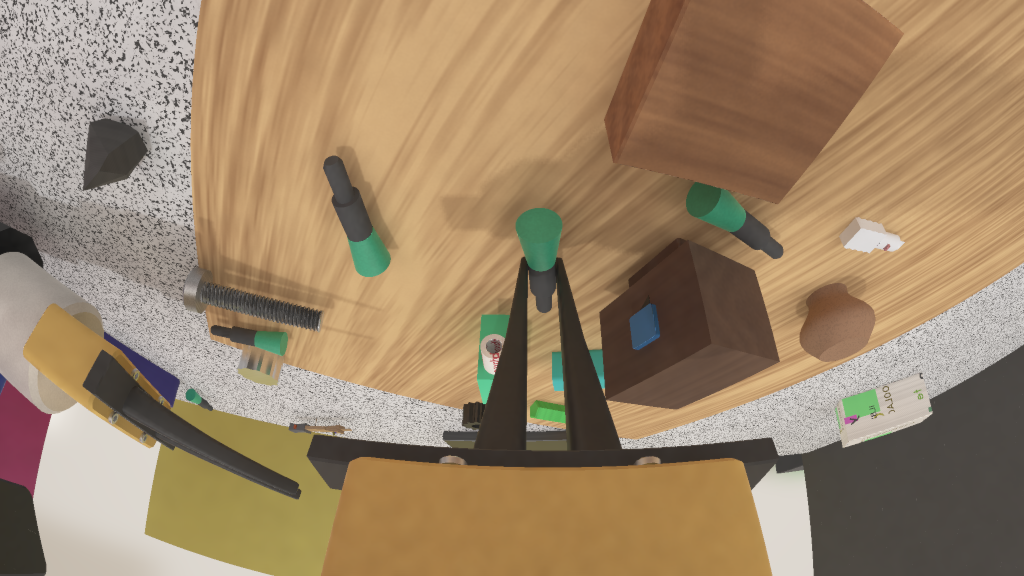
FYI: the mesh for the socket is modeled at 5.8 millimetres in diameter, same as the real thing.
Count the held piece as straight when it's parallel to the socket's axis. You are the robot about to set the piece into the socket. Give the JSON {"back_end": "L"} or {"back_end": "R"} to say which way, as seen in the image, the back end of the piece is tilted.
{"back_end": "L"}
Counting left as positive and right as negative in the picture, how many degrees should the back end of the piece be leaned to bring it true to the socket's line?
-5°
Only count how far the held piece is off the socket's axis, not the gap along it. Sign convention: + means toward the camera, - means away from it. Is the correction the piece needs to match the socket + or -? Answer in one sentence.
The correction is +.
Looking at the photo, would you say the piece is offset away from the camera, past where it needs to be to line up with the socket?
Yes
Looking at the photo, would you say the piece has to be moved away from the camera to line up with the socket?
No
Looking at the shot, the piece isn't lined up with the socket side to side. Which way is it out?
Right
